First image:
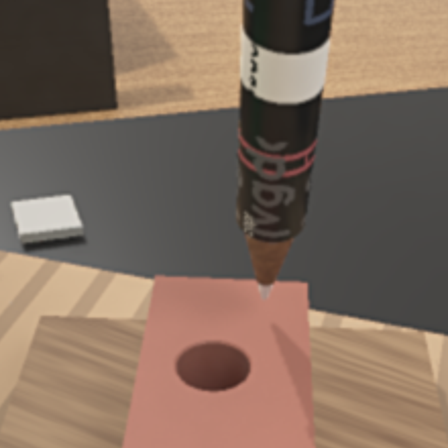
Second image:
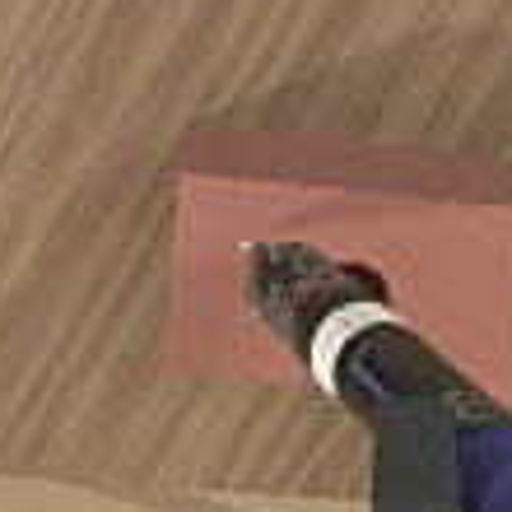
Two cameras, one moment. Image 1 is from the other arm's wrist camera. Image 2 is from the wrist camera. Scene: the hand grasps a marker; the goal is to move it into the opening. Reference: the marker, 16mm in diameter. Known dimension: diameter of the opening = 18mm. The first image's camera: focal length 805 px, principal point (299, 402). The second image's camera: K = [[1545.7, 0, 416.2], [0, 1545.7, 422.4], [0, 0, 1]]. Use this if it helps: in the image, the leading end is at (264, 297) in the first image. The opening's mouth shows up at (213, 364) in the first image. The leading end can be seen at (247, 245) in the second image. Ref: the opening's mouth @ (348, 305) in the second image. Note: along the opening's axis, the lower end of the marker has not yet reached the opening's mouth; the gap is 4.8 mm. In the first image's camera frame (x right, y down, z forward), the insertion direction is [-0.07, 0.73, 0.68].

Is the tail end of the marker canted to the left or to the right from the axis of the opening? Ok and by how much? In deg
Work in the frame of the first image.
1° right
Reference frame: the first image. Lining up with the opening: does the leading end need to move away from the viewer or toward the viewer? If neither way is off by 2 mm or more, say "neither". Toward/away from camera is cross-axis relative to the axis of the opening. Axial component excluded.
toward
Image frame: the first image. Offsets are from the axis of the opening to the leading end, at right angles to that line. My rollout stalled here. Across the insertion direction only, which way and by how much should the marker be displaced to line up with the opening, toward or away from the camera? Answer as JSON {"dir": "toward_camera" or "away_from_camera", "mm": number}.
{"dir": "toward_camera", "mm": 21.4}
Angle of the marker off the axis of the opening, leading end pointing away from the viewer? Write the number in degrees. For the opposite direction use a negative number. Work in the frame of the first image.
15
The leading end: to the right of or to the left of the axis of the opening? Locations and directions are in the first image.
right
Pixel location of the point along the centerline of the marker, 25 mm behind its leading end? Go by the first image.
(270, 228)
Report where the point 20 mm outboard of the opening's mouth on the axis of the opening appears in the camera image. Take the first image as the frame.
(213, 296)
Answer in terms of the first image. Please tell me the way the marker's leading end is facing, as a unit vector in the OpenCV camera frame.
[-0.09, 0.53, 0.84]
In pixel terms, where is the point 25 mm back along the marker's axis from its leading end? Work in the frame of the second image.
(285, 280)
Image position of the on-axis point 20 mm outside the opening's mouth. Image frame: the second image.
(356, 336)
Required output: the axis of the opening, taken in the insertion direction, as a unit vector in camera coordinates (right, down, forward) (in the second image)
[-0.12, -0.36, 0.92]
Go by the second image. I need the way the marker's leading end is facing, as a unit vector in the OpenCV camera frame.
[-0.36, -0.36, 0.86]
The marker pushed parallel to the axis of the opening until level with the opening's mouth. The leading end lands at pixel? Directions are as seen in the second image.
(247, 238)
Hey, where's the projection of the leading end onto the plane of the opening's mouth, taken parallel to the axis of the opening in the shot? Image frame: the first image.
(263, 312)
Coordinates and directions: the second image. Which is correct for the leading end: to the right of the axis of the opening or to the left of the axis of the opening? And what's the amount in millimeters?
17.8 mm left
